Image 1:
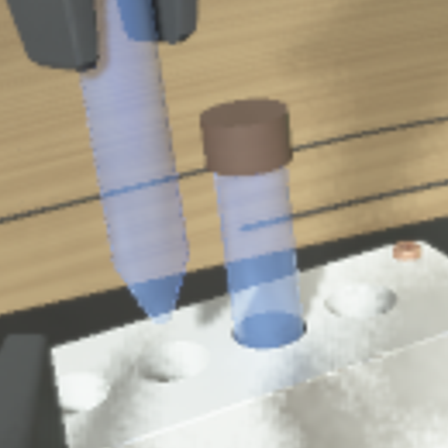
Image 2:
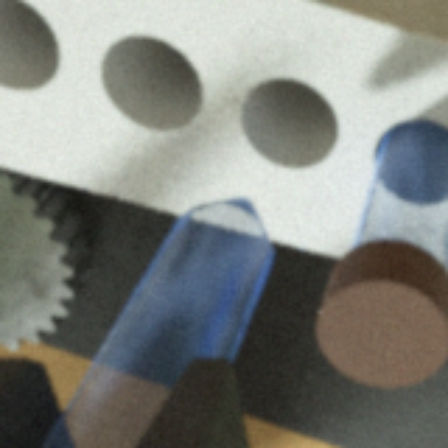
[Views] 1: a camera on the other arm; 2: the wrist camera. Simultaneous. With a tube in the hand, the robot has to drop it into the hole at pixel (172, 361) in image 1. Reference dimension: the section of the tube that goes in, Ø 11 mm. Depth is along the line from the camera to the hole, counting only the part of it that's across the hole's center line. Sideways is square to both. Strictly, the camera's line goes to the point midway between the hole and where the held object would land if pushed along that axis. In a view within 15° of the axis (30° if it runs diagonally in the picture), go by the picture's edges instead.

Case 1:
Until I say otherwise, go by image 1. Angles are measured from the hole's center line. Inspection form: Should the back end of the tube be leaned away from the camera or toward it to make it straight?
The back end should be leaned 3° toward the camera.
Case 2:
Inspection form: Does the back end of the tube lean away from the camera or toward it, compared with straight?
The back end leans 3° away from the camera.
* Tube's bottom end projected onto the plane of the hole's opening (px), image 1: (172, 383)
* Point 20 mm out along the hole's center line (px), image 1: (152, 244)
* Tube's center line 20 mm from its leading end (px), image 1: (139, 191)
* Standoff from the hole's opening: 10.9 mm
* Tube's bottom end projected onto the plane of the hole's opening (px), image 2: (264, 163)
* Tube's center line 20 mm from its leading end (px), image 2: (198, 296)
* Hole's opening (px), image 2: (289, 124)
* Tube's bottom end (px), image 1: (162, 320)
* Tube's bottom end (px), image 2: (243, 206)
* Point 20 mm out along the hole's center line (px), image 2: (252, 204)
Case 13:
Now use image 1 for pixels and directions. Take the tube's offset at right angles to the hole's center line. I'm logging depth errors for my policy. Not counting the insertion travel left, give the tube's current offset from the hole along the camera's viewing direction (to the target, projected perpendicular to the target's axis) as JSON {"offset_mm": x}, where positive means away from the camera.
{"offset_mm": -6.8}
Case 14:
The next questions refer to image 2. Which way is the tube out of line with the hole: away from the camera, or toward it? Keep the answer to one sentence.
It is out of line away from the camera.
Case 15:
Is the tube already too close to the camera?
No
